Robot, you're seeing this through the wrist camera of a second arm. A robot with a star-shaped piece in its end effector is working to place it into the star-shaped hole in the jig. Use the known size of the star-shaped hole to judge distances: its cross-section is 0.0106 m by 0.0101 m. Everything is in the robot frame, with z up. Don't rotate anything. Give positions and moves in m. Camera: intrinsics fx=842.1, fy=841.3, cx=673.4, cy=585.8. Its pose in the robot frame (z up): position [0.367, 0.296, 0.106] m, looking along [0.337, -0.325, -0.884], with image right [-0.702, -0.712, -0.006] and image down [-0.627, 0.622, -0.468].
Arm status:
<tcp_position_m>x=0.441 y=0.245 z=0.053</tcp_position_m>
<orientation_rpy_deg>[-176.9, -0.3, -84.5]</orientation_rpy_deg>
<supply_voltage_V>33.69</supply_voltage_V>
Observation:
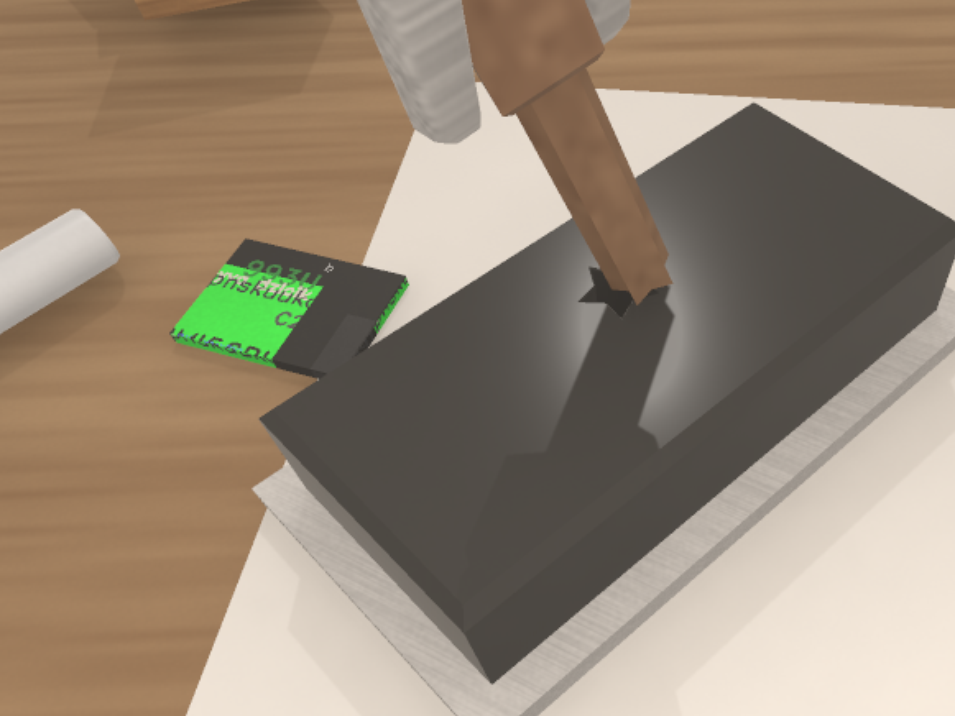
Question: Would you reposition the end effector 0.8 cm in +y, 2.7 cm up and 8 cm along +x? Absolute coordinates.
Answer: x=0.521 y=0.253 z=0.080
